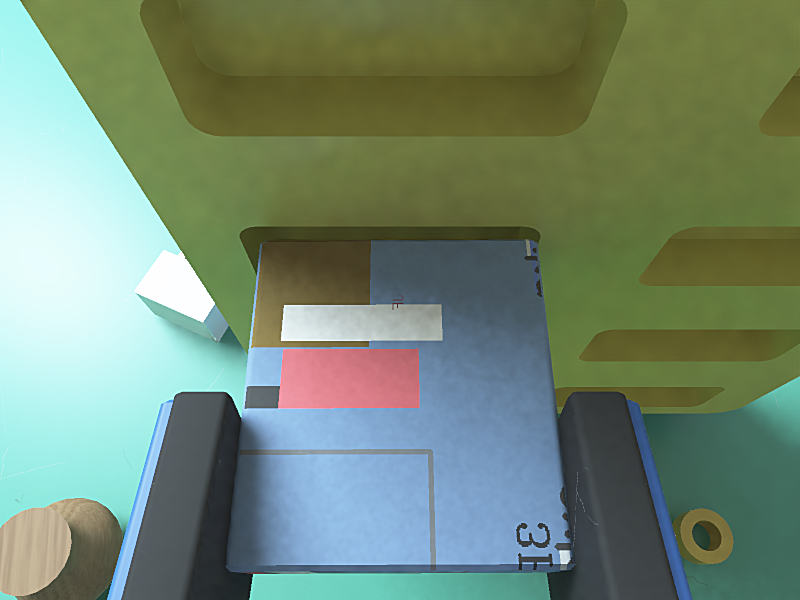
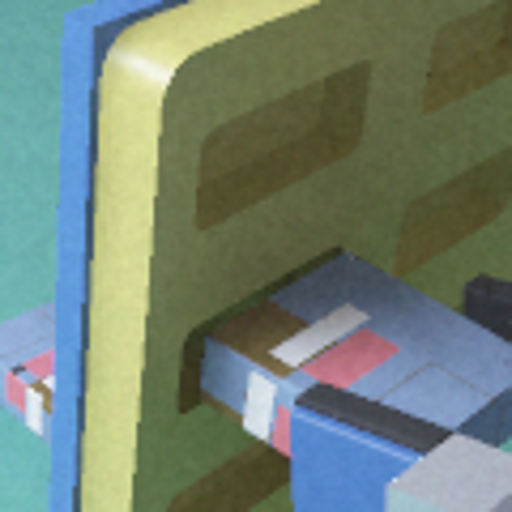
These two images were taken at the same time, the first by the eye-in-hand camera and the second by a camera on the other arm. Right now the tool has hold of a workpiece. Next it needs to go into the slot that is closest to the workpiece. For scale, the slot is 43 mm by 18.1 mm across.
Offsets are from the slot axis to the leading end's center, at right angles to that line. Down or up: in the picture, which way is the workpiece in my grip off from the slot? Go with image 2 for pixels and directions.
up
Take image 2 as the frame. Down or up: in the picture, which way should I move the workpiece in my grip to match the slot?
down
